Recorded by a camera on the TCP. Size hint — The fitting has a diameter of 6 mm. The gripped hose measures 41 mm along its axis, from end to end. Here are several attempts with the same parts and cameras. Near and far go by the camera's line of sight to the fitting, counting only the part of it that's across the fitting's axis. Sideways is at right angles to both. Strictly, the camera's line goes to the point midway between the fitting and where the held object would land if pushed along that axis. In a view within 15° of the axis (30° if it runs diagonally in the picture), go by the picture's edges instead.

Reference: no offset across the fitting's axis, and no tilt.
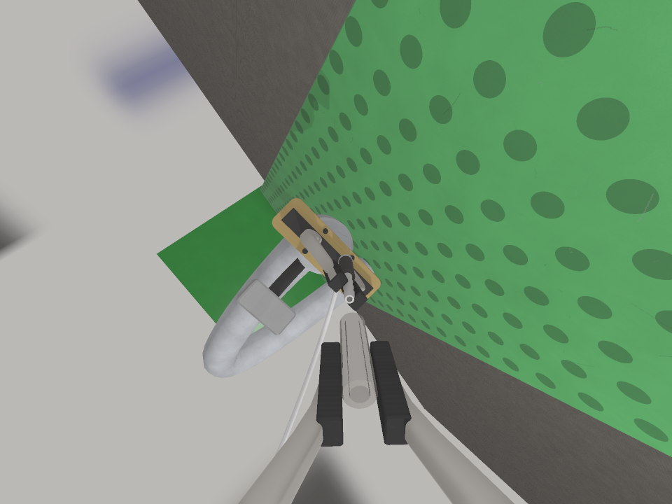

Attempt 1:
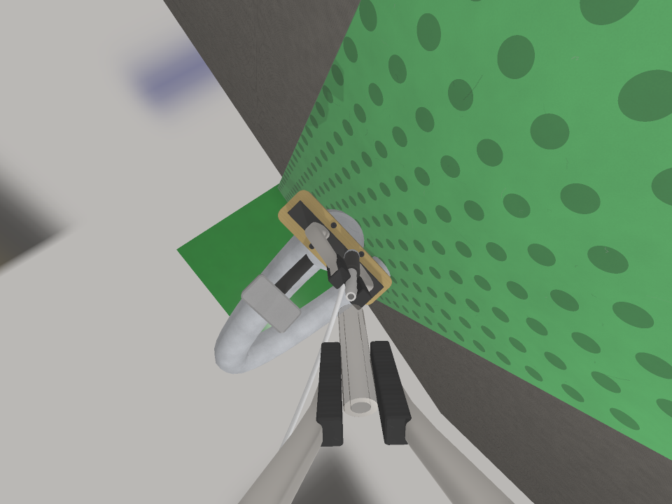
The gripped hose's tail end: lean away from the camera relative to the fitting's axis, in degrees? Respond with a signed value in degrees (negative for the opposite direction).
16.0

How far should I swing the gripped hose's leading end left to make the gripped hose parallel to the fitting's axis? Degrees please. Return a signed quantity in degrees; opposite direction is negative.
-5.3

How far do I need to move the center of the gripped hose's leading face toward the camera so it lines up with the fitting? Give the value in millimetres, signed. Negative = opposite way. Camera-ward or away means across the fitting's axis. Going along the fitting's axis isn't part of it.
2
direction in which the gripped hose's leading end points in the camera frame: [-0.03, -0.55, 0.83]
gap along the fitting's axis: 12 mm

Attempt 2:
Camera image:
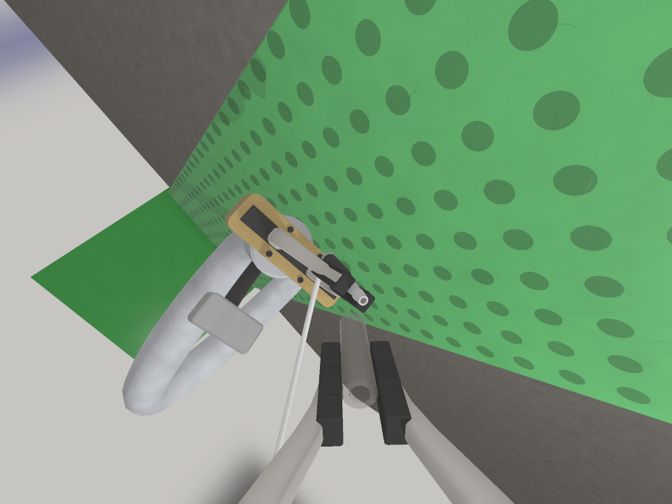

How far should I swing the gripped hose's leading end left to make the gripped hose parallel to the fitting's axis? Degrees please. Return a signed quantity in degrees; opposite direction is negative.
13.6

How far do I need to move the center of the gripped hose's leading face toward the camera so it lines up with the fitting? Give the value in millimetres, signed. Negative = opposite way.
2
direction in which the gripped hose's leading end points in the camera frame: [0.00, -0.30, 0.95]
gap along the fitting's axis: 5 mm

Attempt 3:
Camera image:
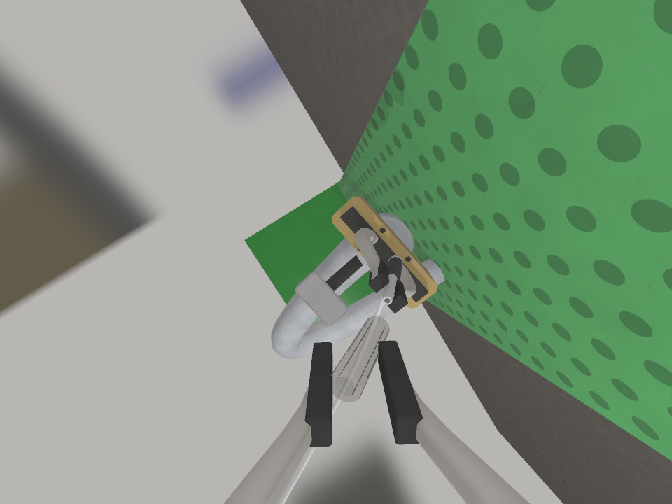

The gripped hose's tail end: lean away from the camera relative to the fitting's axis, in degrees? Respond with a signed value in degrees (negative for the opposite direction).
-3.5

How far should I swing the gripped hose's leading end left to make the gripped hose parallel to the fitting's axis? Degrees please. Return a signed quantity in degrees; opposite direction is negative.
7.3

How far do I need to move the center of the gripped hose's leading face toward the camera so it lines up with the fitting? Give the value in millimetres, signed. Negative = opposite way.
0
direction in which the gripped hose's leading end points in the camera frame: [0.37, -0.21, 0.91]
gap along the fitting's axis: 27 mm

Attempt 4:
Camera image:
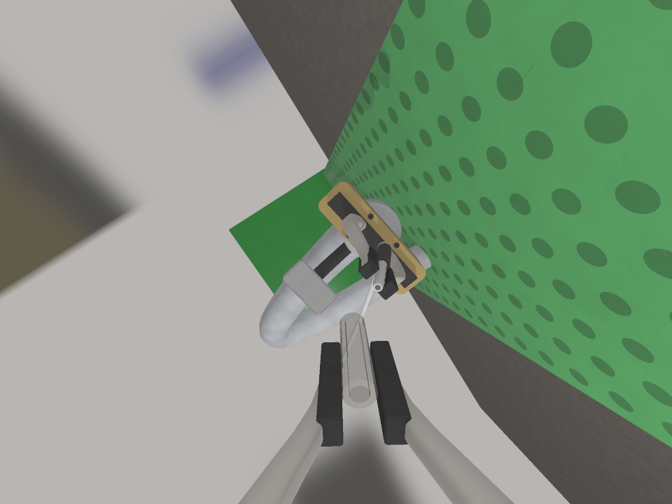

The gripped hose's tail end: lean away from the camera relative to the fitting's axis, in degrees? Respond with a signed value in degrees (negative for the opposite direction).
-5.2

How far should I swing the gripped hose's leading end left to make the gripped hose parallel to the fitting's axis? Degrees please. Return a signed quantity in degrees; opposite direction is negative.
-11.6

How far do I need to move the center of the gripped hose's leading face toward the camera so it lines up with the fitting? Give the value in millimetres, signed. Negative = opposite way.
7
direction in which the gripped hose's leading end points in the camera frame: [0.00, -0.30, 0.95]
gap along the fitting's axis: 26 mm

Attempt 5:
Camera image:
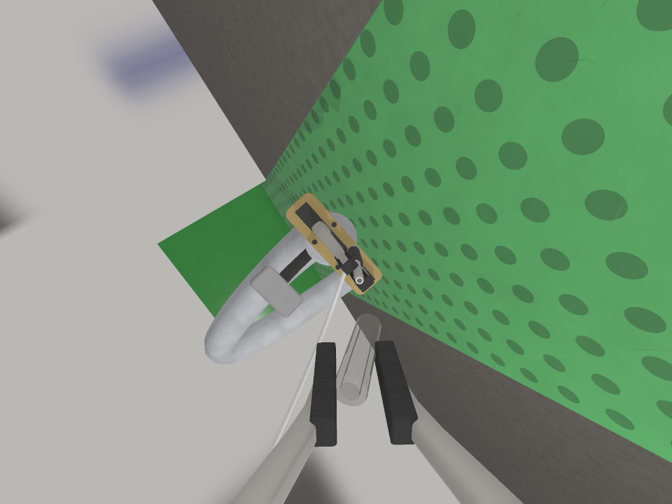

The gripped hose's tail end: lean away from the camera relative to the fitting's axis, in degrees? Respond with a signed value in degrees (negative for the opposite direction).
-4.3

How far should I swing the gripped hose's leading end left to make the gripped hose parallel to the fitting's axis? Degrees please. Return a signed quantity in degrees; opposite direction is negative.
13.7

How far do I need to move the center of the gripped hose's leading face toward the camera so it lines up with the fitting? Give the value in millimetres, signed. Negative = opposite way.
0
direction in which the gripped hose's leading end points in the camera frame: [0.24, -0.27, 0.93]
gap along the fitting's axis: 49 mm

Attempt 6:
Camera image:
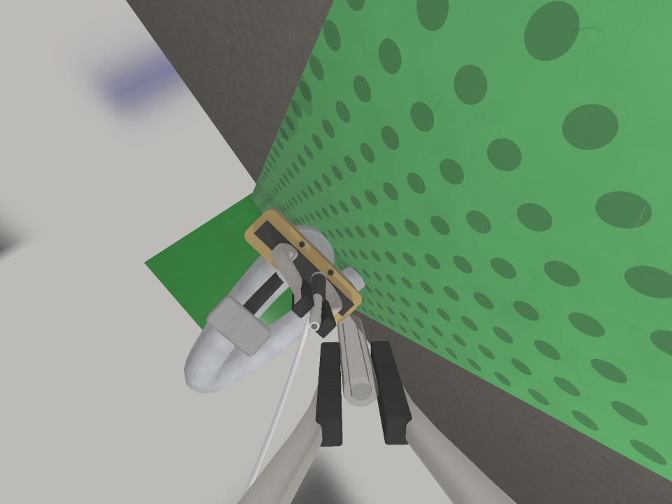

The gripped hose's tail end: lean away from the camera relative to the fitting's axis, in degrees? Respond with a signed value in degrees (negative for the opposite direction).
-1.4

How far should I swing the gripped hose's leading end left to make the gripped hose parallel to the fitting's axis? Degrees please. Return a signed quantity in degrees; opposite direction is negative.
-1.2

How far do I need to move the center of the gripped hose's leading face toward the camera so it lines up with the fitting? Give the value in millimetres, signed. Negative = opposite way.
-4
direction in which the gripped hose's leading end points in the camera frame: [-0.04, -0.25, 0.97]
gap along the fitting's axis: 5 mm

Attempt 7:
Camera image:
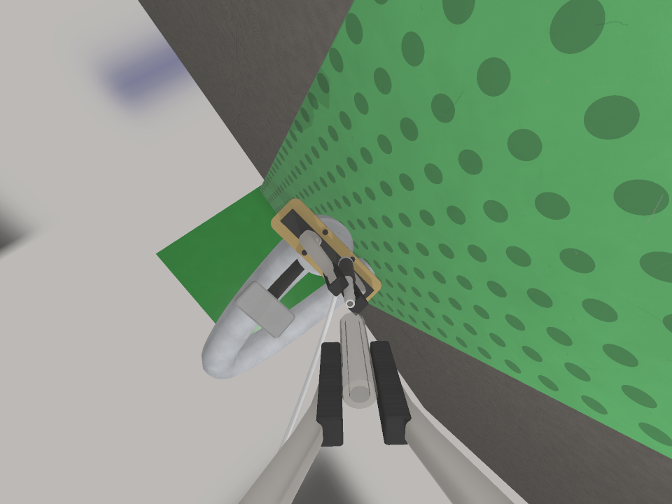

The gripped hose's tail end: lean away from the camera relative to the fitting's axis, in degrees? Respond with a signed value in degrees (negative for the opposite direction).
0.0

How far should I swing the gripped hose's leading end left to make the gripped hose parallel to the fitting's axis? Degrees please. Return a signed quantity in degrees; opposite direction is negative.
0.0

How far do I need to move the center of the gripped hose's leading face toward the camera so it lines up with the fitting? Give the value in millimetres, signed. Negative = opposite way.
0
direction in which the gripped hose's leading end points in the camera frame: [0.00, -0.30, 0.95]
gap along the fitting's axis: 18 mm
